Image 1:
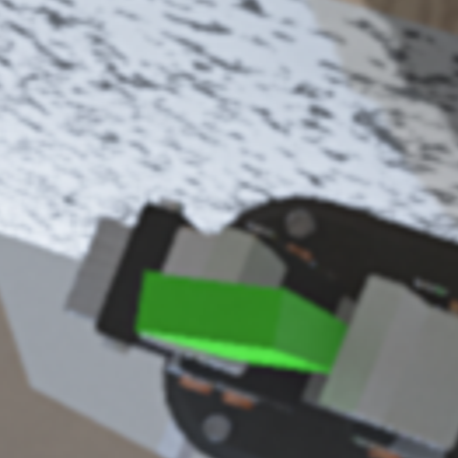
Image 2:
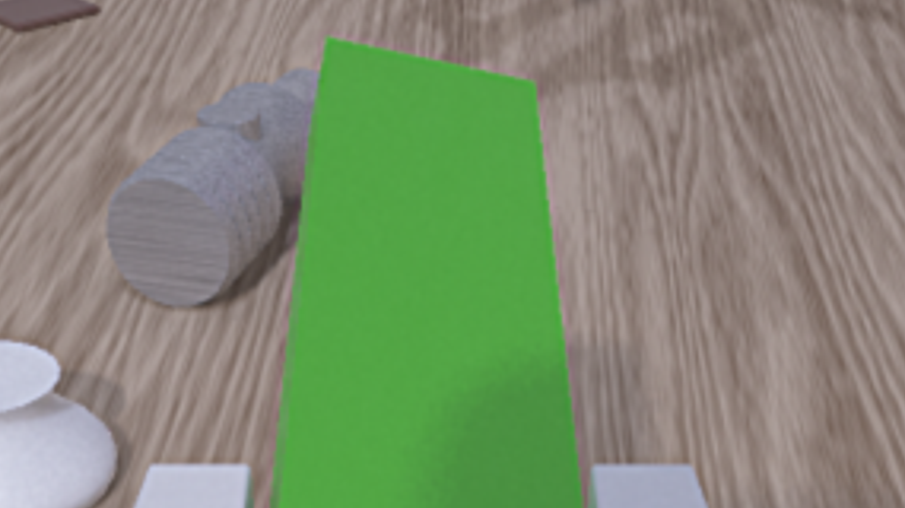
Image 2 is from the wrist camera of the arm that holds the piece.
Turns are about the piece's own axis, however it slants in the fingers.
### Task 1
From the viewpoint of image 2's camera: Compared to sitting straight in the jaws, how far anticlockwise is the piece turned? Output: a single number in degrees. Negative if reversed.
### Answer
-12.3
